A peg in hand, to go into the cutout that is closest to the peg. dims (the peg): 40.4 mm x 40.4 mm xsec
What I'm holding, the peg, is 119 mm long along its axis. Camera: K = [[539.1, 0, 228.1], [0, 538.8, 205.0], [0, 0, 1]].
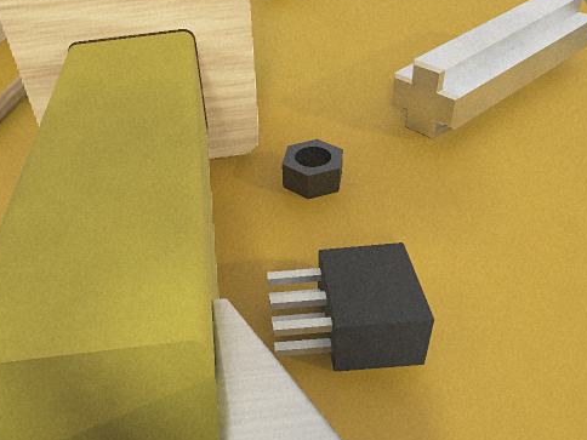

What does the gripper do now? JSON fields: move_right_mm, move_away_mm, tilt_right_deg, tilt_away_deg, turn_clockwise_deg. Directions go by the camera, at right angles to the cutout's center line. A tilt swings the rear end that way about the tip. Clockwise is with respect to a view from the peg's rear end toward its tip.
{"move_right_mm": 0.1, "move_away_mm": 0.2, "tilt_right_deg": 0, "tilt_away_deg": 0, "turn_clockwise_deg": 0}

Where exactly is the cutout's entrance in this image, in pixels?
[142, 94]

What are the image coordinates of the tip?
[141, 95]

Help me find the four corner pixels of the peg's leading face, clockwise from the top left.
[65, 45], [192, 30], [207, 138], [97, 151]

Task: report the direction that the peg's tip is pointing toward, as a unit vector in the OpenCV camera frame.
[-0.07, -0.63, 0.78]

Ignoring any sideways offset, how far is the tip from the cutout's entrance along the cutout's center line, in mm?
1.4 mm

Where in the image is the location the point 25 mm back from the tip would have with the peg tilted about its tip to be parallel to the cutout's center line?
[137, 133]

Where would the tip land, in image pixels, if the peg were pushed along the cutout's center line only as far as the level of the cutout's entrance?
[142, 93]
